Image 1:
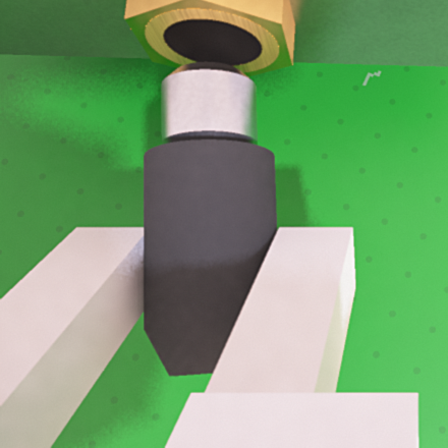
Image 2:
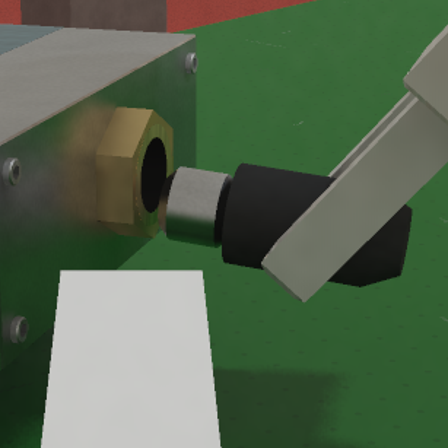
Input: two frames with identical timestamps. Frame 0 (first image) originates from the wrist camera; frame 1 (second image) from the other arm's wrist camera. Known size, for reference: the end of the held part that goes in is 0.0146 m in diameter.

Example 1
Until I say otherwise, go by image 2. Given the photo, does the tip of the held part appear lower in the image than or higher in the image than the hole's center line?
Lower

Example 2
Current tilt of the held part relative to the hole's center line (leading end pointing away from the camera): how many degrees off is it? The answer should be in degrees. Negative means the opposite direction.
-6.1

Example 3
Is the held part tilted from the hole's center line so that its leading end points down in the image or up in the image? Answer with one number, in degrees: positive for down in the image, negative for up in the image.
-4.0
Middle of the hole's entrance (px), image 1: (213, 43)
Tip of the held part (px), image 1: (209, 73)
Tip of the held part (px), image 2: (165, 201)
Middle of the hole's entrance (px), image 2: (153, 175)
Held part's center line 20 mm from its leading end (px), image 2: (264, 218)
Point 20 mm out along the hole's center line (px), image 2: (250, 183)
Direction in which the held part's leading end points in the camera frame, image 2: [-0.96, -0.17, 0.24]
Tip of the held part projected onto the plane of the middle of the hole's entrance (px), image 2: (151, 200)
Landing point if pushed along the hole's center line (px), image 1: (210, 57)

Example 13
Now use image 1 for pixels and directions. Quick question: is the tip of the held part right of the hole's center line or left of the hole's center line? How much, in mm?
0.2 mm left

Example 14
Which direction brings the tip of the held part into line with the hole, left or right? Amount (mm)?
0.2 mm right
